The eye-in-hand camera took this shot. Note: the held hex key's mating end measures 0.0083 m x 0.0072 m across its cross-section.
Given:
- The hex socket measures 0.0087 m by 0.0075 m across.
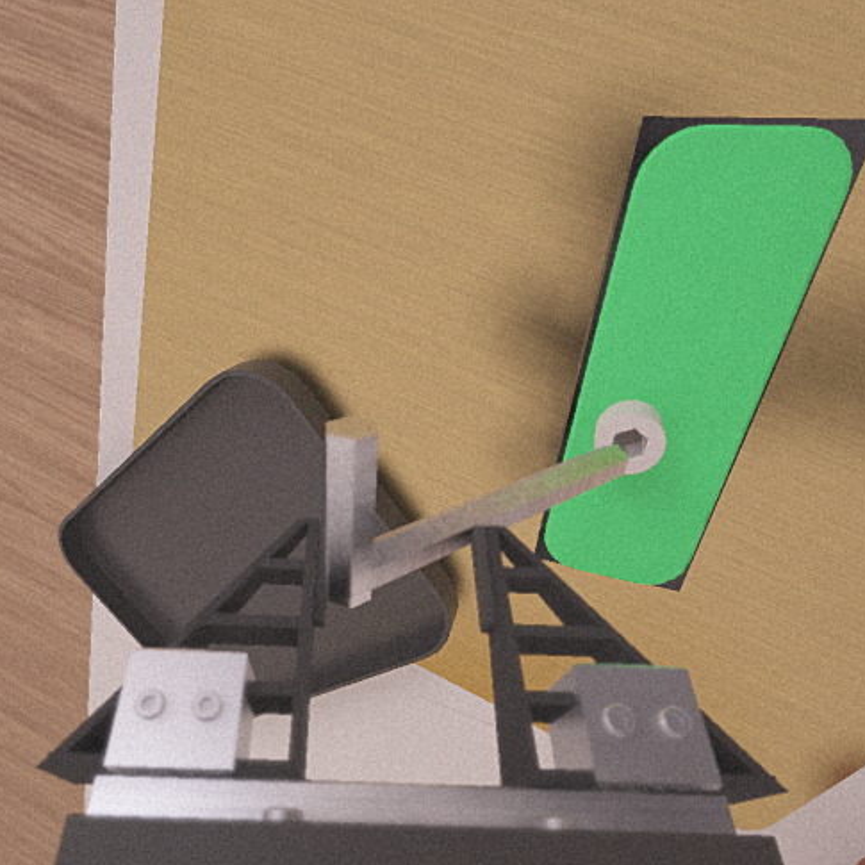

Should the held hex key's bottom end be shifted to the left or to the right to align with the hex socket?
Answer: Right
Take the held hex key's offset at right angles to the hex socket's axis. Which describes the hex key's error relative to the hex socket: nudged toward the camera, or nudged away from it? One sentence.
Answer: It's nudged toward the camera.
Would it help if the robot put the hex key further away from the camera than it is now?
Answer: Yes
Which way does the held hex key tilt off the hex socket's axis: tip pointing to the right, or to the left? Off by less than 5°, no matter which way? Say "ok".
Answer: Right
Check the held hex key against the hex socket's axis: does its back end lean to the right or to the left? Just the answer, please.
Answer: Left
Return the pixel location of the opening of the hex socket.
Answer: (629, 445)
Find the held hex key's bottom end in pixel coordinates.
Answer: (614, 459)
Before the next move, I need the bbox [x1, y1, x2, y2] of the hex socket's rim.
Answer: [611, 429, 647, 460]
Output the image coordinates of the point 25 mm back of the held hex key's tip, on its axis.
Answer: (544, 489)
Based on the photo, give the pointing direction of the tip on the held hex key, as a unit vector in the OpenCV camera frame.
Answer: [0.82, -0.31, 0.49]
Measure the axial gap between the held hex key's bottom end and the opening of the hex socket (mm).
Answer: 13.8
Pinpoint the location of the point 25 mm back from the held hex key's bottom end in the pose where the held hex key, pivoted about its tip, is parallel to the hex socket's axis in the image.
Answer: (614, 509)
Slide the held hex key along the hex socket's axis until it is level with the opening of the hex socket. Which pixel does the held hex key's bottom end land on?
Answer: (614, 438)
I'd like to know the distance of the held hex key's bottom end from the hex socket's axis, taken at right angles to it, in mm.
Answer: 4.0
